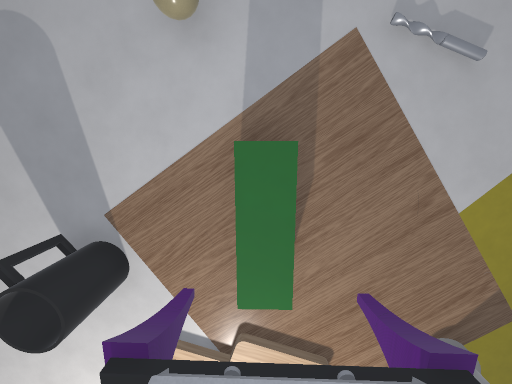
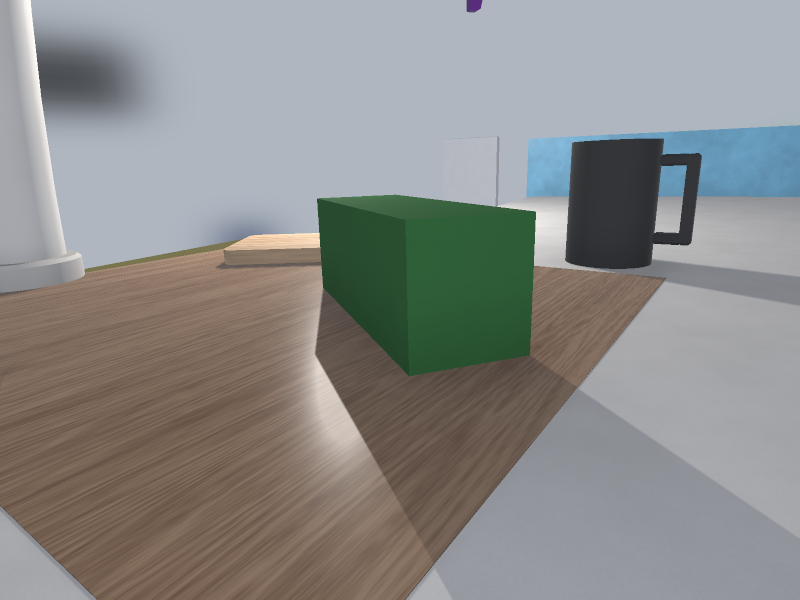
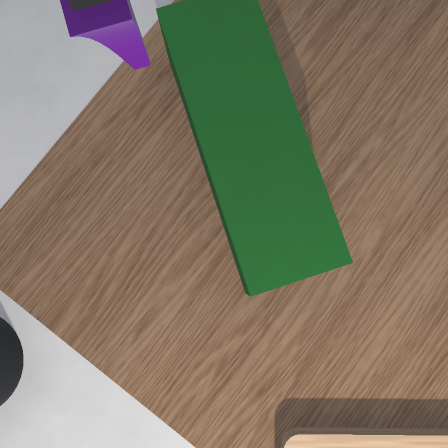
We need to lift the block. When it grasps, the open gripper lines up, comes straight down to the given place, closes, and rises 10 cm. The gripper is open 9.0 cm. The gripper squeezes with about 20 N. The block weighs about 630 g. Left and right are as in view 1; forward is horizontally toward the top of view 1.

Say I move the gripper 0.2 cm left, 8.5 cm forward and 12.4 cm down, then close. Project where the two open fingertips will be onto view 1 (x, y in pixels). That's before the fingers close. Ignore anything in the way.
(223, 142) and (310, 143)

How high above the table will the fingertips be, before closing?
4.2 cm

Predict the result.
It swings in the fingers, since they grip too far from its center of mass.
